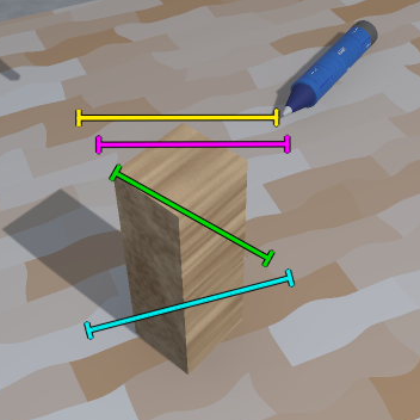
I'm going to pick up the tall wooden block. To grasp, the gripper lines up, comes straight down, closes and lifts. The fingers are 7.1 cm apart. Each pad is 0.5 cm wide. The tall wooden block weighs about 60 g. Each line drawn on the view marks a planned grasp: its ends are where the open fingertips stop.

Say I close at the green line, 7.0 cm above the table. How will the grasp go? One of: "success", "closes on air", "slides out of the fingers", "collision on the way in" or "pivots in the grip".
success
